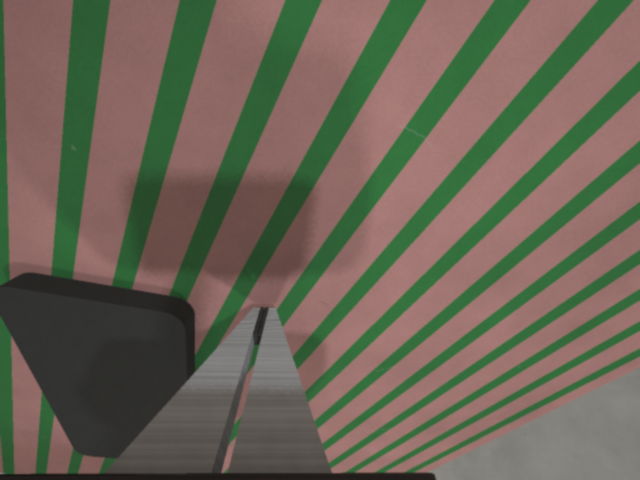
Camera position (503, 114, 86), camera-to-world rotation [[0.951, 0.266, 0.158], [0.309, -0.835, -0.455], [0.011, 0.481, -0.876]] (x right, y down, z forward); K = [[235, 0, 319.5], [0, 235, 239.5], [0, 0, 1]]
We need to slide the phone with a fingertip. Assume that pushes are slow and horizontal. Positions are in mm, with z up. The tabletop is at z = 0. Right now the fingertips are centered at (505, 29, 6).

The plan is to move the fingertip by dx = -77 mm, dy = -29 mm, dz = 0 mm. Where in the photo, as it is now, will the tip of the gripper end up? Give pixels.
(92, 319)

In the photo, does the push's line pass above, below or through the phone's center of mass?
Above it

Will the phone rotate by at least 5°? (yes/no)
yes

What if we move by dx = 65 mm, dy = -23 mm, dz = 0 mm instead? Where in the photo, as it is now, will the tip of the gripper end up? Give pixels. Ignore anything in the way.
(373, 365)
